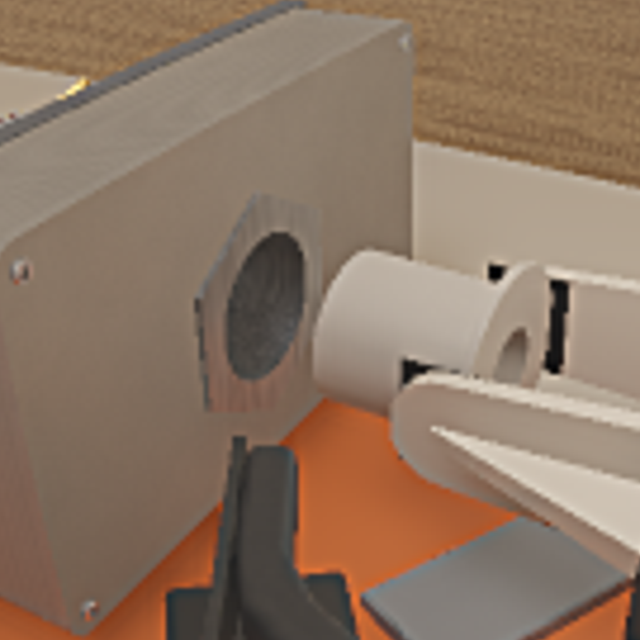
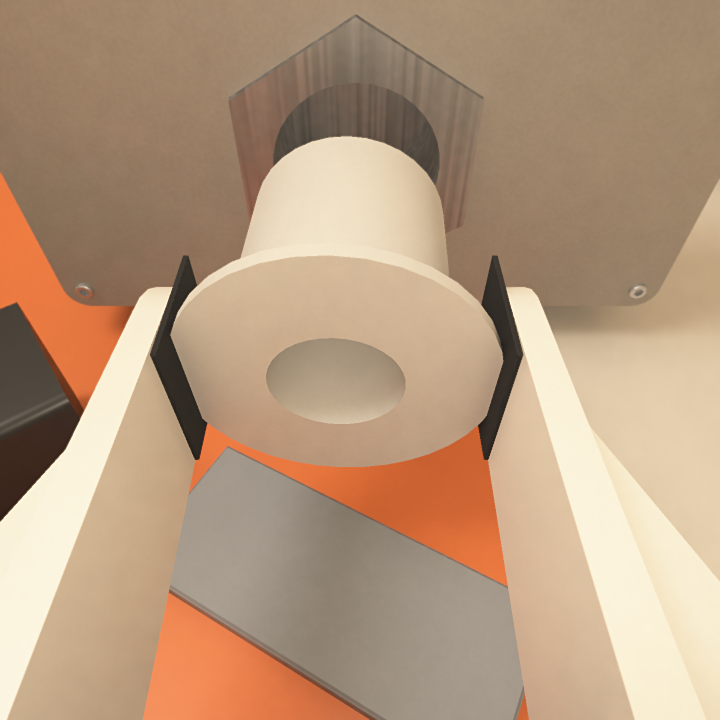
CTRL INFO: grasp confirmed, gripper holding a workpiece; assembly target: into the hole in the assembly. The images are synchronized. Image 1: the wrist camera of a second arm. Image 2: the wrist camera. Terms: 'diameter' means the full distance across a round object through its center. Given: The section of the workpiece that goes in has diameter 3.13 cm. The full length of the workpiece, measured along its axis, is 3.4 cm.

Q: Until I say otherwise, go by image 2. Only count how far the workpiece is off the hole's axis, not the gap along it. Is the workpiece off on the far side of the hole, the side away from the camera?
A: No
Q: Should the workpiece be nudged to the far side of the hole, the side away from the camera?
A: Yes
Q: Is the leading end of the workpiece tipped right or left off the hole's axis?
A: right
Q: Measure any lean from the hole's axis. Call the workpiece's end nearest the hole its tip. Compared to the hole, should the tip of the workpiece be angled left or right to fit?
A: Left.
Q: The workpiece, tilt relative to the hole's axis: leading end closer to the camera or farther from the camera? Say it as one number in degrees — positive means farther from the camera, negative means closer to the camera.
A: -1
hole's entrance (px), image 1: (267, 307)
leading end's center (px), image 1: (353, 325)
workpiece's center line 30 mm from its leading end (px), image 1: (490, 367)
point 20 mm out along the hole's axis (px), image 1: (351, 329)
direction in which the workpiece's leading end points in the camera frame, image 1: [-0.86, -0.26, 0.44]
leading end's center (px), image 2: (349, 225)
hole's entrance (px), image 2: (356, 168)
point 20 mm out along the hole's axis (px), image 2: (356, 229)
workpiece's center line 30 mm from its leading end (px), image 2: (337, 361)
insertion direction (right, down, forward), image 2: [0.00, -0.75, 0.66]
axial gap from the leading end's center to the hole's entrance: 21.3 mm
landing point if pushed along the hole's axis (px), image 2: (350, 160)
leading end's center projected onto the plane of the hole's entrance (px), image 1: (264, 302)
